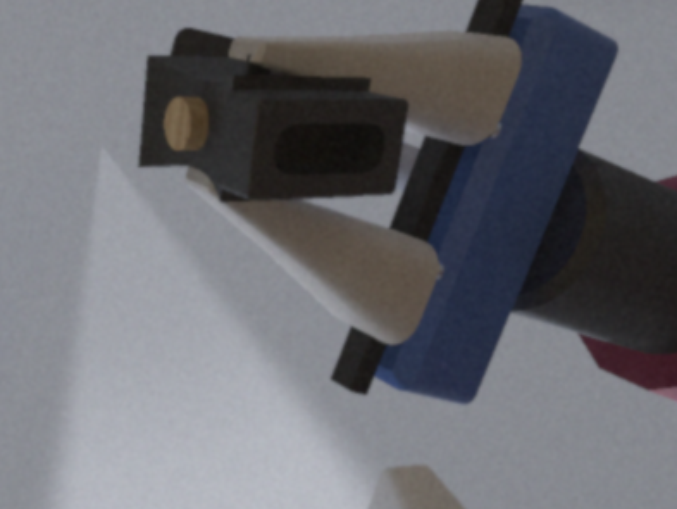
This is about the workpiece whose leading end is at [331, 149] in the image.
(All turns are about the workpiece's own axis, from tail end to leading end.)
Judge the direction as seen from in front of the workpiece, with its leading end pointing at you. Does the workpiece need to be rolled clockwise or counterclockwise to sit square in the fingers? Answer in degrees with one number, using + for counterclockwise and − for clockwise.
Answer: -17

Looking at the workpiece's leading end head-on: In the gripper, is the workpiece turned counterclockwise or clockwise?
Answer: counterclockwise

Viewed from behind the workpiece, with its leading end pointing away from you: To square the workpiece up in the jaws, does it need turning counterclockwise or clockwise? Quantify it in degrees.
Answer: counterclockwise, 17°
